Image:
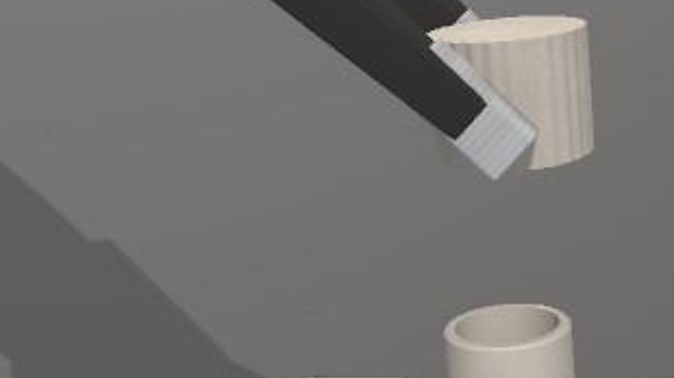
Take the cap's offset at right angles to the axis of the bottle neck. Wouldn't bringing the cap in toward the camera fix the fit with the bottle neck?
Yes
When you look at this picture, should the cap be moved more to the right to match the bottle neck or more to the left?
left
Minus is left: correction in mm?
-5.3 mm
